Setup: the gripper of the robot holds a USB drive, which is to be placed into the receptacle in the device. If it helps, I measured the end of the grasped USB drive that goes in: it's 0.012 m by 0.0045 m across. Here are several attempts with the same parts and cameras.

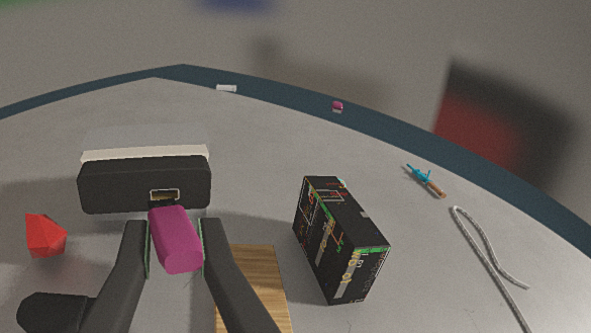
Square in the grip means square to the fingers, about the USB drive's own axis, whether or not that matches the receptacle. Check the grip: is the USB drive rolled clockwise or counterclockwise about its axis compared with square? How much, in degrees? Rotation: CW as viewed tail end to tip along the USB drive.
1° counterclockwise
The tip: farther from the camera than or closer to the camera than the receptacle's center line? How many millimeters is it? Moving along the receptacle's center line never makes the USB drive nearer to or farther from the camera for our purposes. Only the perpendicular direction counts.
0.8 mm closer
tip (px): [161, 203]

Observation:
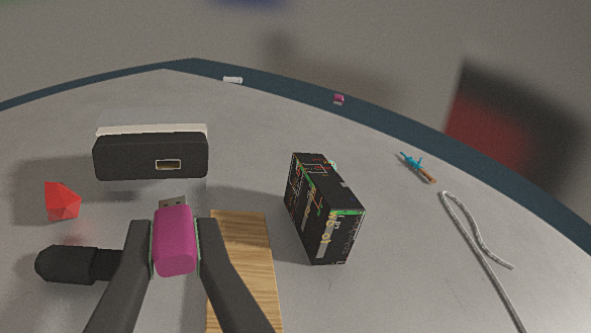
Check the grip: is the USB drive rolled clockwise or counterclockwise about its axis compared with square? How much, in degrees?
12° counterclockwise
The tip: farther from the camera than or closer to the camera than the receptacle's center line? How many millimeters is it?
0.3 mm closer
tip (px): [172, 202]

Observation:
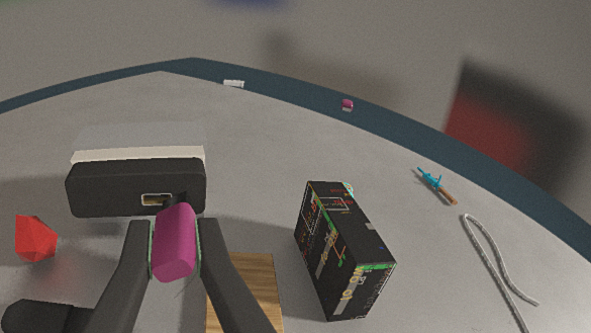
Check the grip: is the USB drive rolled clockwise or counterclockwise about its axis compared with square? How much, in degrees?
28° counterclockwise
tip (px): [176, 199]

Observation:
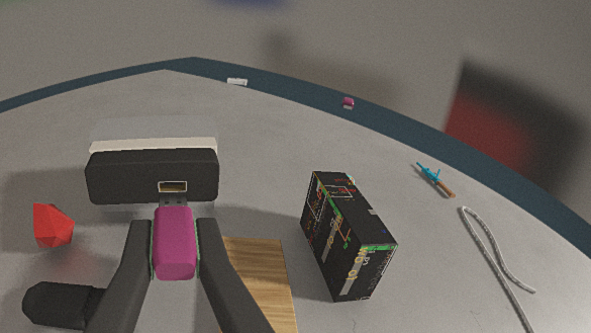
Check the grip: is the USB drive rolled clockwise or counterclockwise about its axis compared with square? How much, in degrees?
0°
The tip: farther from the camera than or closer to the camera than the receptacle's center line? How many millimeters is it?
0.0 mm
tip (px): [172, 199]

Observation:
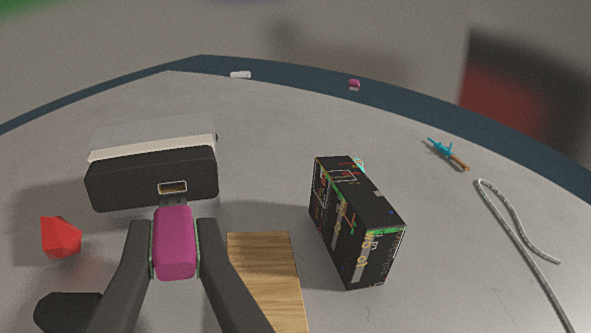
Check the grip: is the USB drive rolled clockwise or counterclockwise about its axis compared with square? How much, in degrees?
7° counterclockwise
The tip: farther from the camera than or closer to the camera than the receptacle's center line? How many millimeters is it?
0.1 mm closer
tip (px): [172, 199]

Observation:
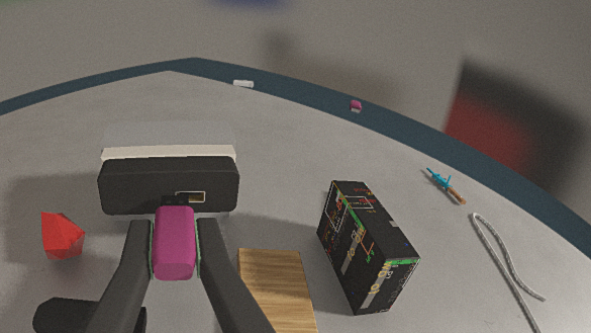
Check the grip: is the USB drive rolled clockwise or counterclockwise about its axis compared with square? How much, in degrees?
0°
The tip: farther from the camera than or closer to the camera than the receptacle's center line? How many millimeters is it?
0.7 mm closer
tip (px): [175, 199]

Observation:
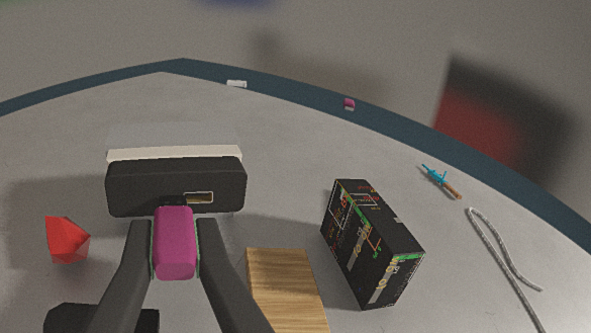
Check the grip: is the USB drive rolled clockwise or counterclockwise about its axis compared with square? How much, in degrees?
0°
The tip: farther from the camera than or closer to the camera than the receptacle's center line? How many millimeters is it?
1.7 mm closer
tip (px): [172, 199]

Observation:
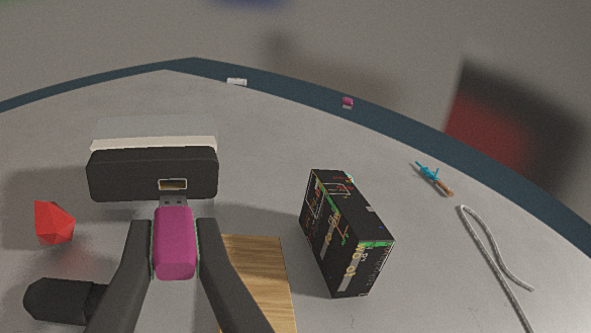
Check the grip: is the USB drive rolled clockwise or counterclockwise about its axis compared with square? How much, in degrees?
0°
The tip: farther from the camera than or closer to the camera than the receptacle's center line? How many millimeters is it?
0.0 mm
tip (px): [172, 199]
